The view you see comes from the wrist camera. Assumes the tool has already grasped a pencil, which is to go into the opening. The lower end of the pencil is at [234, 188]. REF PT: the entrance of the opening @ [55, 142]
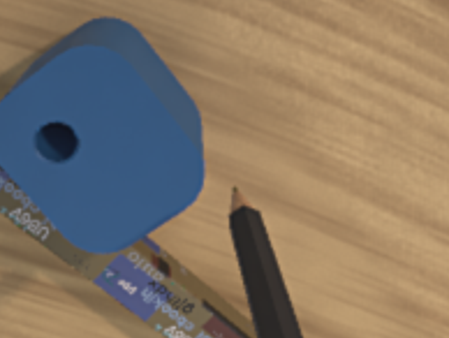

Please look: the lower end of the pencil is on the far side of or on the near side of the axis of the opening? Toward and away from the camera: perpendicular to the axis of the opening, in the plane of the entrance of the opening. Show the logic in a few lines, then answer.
Leading end at [234, 188], opening at [55, 142]
Gap along the axis ≈ 0.2 mm
Pushed straight in, it lands at [234, 187]
Its miss has a component of 22.4 px to the far side
Scale that way ≈ 3.96 px/mm
Offset = 22.4 / 3.96 = 5.7 mm
So: Far side

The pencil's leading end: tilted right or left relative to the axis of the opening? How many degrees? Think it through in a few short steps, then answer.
Leading end at [234, 188]
50 mm back along its center line: [267, 297]
If it were straight, that would be at [250, 293]
The difference has a component of 18.0 px right
At about 5.49 px/mm, that's 18.0 / 5.49 = 3.3 mm
Its tail end leans asin(3.3 / 50) = 4° that way, so its leading end points left
So: Left, 4 deg
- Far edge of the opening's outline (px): [54, 162]
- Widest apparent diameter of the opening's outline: 42 px
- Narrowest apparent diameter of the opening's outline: 39 px
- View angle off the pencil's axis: 24 deg
